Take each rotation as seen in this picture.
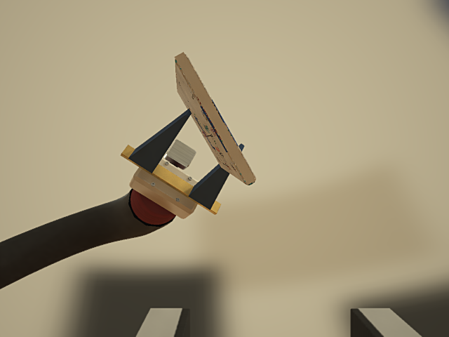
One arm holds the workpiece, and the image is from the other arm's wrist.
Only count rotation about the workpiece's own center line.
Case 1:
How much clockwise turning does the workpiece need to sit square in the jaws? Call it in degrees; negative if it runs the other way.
-26
